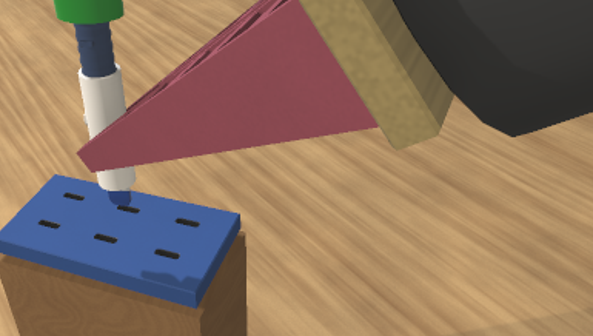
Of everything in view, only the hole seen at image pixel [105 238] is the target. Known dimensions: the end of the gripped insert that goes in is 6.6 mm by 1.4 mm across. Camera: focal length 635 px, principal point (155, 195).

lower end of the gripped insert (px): (121, 204)
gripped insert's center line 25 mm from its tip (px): (108, 128)
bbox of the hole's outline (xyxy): [93, 233, 118, 243]
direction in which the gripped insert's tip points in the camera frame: [0.10, 0.79, 0.60]
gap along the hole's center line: 17.1 mm
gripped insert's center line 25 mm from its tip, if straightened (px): (108, 128)
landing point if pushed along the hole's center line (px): (128, 249)
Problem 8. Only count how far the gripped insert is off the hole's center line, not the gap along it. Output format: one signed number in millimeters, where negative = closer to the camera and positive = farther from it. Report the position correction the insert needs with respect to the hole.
6.8
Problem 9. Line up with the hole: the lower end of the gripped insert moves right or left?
left
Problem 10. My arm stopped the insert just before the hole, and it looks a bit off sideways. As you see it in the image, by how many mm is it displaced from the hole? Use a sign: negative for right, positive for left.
-6.2 mm
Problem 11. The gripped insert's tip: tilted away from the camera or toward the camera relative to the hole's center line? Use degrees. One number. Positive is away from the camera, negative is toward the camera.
0
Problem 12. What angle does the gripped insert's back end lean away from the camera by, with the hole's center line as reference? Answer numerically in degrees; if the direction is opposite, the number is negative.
0
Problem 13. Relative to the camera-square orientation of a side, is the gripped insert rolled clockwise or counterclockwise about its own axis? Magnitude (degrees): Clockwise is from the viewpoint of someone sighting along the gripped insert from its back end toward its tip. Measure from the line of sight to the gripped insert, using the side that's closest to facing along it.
27° clockwise
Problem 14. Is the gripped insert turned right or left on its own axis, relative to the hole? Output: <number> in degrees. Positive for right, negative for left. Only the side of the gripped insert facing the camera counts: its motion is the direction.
7
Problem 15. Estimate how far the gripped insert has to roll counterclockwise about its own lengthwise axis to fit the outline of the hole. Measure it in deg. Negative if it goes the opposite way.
-7
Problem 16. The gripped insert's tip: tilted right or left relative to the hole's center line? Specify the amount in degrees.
0°
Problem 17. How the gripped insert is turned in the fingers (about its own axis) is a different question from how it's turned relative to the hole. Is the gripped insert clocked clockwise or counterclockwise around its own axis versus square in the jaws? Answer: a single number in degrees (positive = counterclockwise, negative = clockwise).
12
